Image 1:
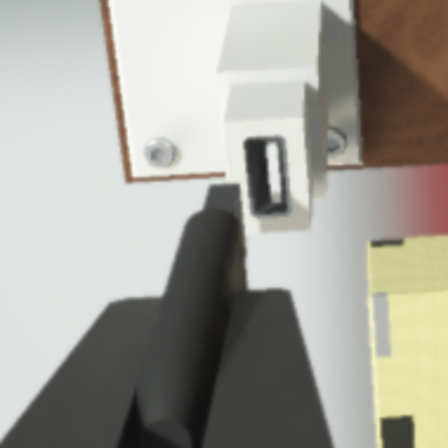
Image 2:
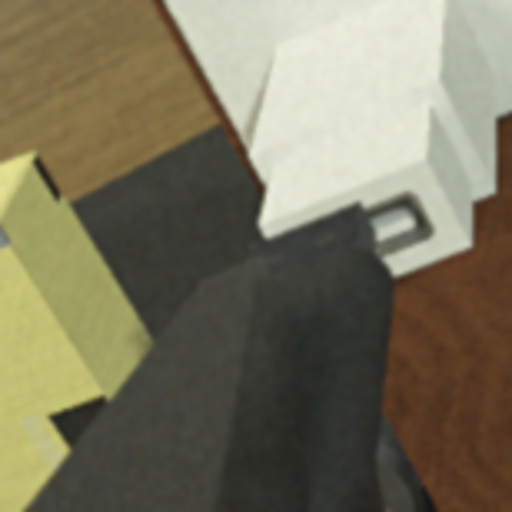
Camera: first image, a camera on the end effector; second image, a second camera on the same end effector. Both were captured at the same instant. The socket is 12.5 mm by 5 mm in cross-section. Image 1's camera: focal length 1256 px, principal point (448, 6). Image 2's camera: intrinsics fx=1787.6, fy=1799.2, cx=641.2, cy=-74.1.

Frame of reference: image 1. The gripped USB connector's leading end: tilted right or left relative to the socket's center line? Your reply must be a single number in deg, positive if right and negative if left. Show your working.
Leading end at (228, 219)
30 mm back along its center line: (197, 347)
If it were straight, that would be at (207, 349)
The difference has a component of 9.9 px left
At about 8.38 px/mm, that's 9.9 / 8.38 = 1.2 mm
Its rear end leans asin(1.2 / 30) = 2° that way, so its leading end points right
Answer: 2
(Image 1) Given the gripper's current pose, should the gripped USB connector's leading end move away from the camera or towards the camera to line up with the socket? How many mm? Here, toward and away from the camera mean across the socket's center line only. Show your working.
Image 1: leading end at (228, 219), socket at (267, 177)
Image 2: leading end at (315, 239), socket at (366, 235)
Let g be the gap along the axis, d the offset away from image 1's camera, and s the offset to the right in image 1
s ≈ -4.8 mm
In image 1 it looks 6.5 mm out along the axis: 0.49 g + 0.87 d + 0.02 s = 6.5
In image 2 it looks -5.0 mm across the axis (right is positive): -0.94 d + 0.34 s = -5.0
Solving: g = 7.1 mm, d = 3.6 mm
Answer: towards, 3.6 mm
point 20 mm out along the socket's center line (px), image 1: (259, 251)
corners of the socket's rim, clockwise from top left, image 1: (247, 140), (281, 138), (287, 212), (254, 214)
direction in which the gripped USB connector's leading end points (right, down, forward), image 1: [-0.04, -0.36, 0.93]
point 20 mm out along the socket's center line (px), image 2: (352, 347)
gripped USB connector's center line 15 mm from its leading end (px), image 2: (299, 319)
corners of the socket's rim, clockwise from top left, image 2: (301, 238), (410, 195), (430, 232), (322, 275)
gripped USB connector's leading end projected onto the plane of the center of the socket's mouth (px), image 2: (321, 203)
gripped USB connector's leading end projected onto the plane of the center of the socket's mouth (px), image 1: (232, 194)
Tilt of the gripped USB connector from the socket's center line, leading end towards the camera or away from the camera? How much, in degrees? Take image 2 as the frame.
away, 2 degrees
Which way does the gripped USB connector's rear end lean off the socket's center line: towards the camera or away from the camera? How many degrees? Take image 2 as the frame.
towards, 2 degrees
